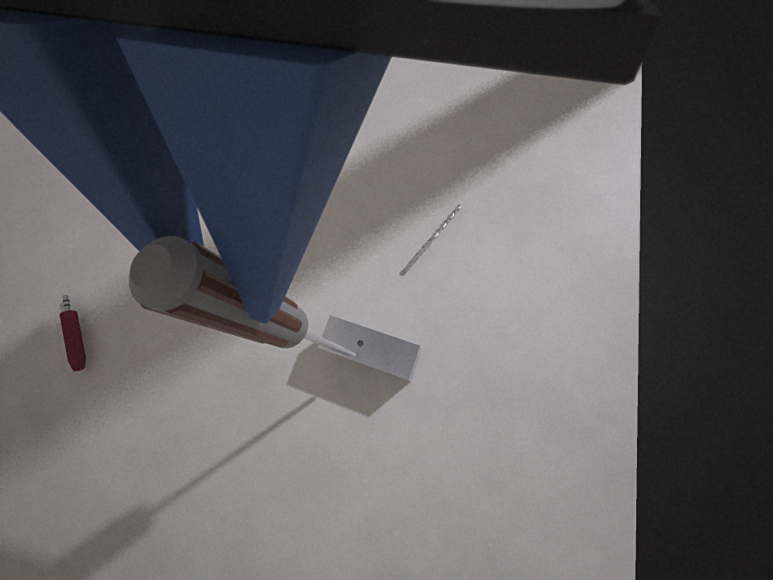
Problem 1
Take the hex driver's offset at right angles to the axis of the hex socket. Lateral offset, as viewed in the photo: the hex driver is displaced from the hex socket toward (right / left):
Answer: Left
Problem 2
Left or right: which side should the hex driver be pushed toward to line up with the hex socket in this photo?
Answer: right
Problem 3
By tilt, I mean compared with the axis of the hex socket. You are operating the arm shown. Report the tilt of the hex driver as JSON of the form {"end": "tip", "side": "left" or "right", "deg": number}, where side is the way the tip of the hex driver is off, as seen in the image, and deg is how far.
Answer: {"end": "tip", "side": "right", "deg": 4}
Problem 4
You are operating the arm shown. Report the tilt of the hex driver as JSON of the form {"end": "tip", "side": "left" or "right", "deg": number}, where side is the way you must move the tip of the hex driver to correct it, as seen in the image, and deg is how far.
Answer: {"end": "tip", "side": "left", "deg": 4}
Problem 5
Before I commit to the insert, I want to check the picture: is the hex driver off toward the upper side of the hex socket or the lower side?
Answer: It's off toward the lower side in the picture.
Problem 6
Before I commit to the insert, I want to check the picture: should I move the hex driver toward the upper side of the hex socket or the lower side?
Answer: Move it toward the upper side in the picture.
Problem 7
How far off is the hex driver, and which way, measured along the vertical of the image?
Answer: 6.8 mm toward the bottom
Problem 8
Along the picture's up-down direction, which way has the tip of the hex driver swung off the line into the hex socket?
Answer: Downward
